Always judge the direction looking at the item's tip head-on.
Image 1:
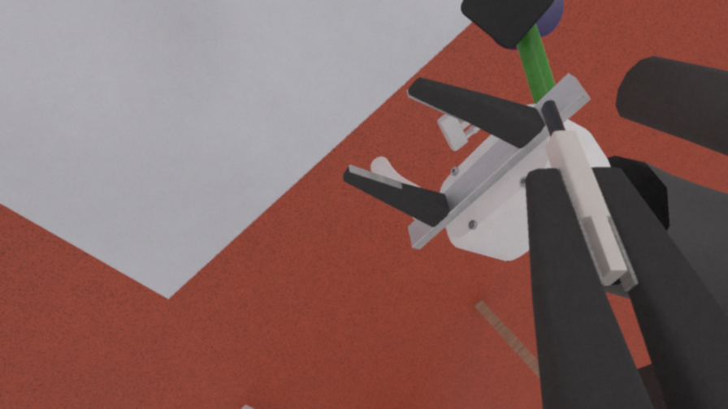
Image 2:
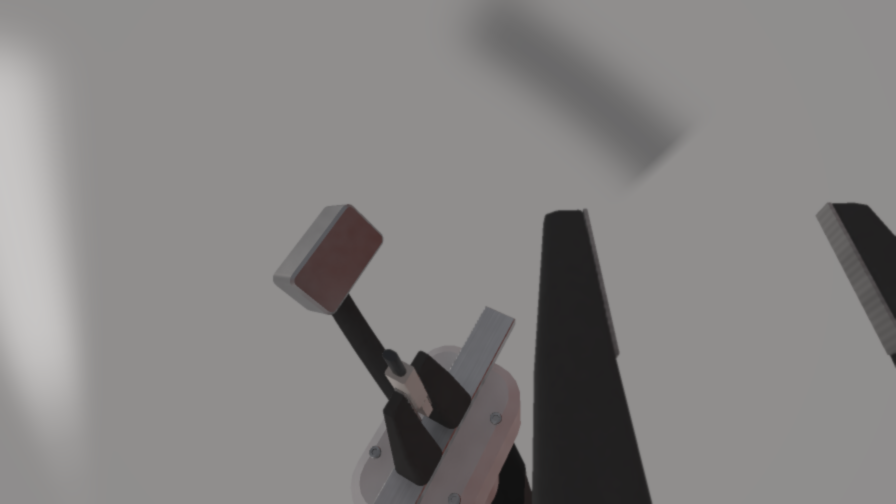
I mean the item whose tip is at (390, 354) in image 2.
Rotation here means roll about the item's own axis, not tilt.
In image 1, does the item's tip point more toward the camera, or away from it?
Away
